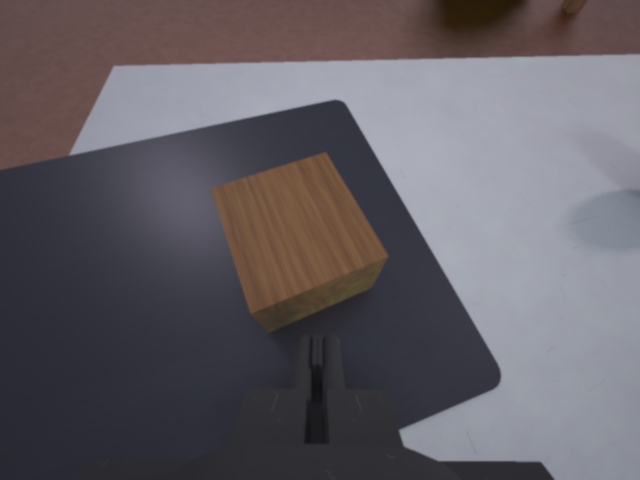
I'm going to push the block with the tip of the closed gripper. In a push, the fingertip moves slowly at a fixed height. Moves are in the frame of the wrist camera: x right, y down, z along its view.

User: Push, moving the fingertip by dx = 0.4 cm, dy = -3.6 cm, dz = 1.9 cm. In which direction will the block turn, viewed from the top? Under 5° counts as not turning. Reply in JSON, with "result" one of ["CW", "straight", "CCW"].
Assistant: {"result": "CCW"}

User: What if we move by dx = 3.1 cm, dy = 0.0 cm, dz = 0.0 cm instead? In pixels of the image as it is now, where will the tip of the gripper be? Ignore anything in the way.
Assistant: (390, 349)

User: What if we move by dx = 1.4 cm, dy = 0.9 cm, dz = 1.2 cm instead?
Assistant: (347, 359)
